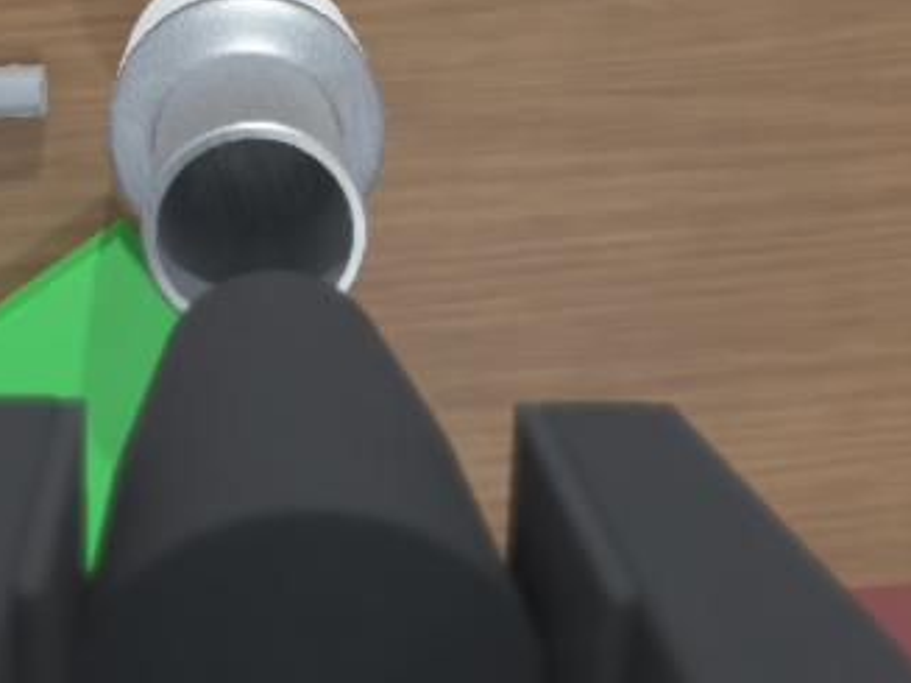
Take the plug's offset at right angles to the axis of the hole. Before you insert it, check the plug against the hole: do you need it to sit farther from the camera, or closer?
Farther
